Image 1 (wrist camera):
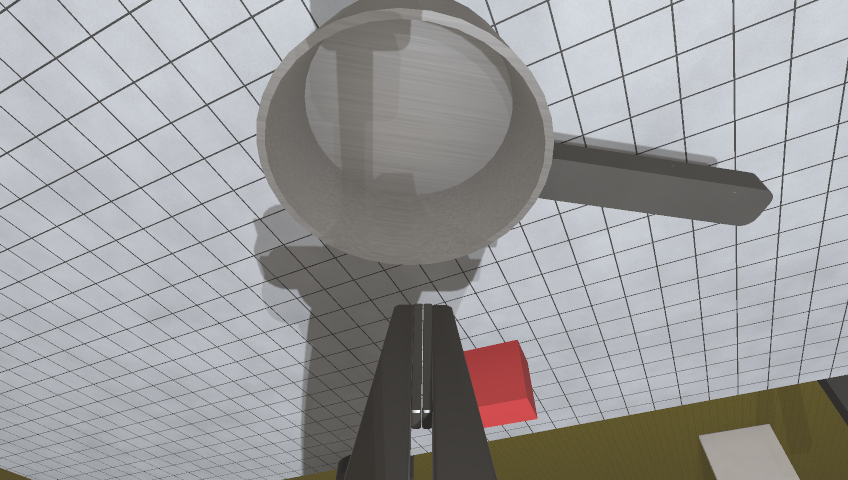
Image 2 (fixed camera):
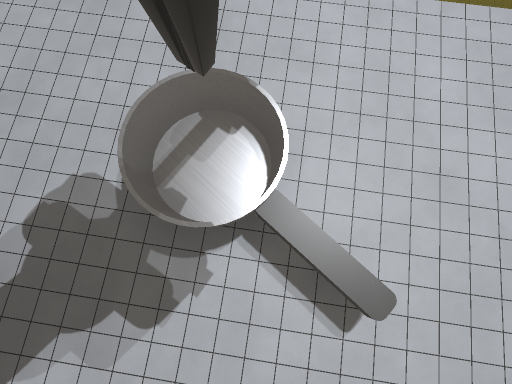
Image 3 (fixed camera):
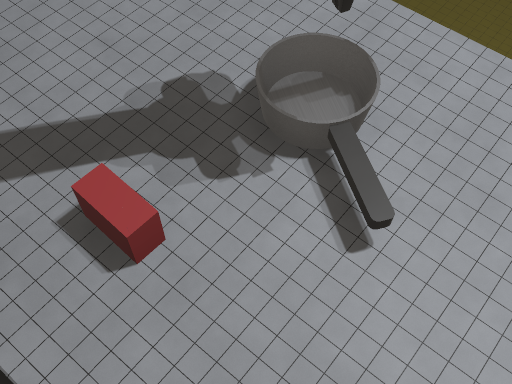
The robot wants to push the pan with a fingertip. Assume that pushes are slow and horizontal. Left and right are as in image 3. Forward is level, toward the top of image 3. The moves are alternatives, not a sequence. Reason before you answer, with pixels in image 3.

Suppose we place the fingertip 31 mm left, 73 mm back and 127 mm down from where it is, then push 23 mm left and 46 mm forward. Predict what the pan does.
Center of mass: (317, 102)
Path: (297, 161) to (273, 125)
Looking along the push, its line passes 51 mm left of the center of mass.
Pushing on the left turns it clockwise.
Answer: It slides, and turns clockwise by about 30° (seen from above).

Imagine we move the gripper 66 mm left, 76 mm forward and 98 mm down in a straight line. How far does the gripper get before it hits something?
Path of the gripper's tip: (340, 7) to (261, 35)
Height above the table: 136 mm to 37 mm
Nothing is in the way.
Answer: All the way

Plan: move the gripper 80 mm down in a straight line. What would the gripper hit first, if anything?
Path of the gripper's tip: (340, 7) to (329, 73)
Height above the table: 136 mm to 56 mm
Nothing is in the way.
Answer: Nothing
